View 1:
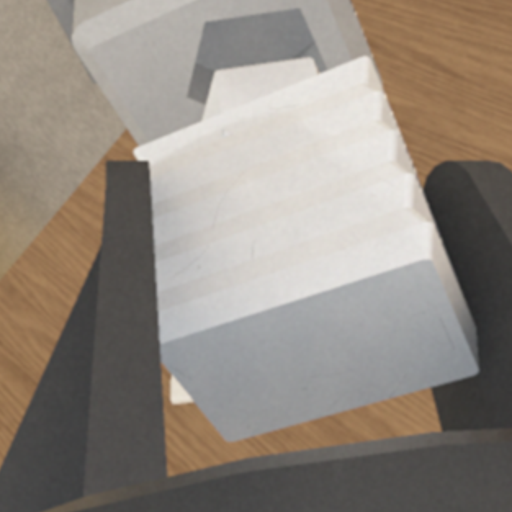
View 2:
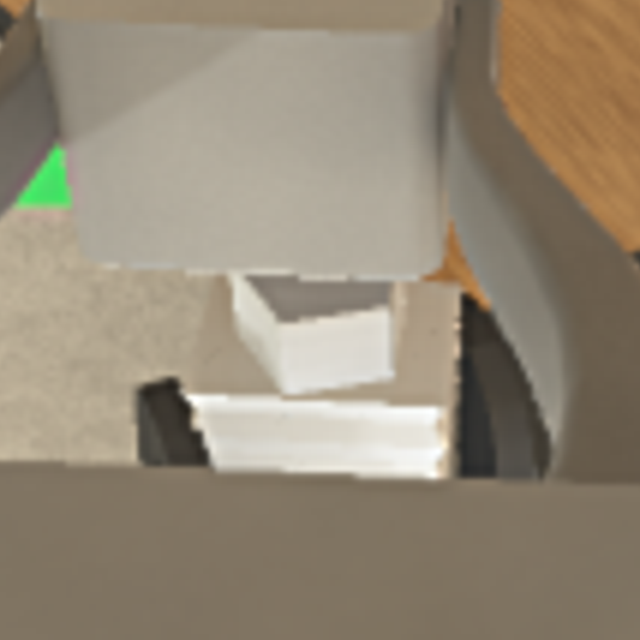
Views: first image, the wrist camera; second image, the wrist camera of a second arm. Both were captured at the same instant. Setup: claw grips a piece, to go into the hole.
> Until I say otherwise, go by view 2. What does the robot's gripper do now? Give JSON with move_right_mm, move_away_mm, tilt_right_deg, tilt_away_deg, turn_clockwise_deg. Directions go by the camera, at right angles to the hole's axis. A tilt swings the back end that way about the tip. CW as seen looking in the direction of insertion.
{"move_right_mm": -0.1, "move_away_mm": 0.2, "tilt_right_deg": 0, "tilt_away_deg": 0, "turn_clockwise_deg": 0}
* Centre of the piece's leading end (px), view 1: [266, 113]
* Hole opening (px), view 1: [256, 68]
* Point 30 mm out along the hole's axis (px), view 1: [290, 234]
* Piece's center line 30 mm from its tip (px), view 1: [306, 306]
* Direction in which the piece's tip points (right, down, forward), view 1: [0.00, -0.66, 0.75]
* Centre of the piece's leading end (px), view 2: [322, 268]
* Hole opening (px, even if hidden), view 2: [315, 191]
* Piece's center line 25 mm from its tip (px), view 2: [333, 441]
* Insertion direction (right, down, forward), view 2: [0.00, -0.78, -0.62]
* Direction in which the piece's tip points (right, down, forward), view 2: [0.00, -0.78, -0.62]
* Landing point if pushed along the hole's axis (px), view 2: [316, 192]
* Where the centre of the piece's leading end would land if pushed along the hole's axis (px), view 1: [256, 66]
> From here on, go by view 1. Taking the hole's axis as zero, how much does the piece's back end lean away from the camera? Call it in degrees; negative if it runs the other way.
0
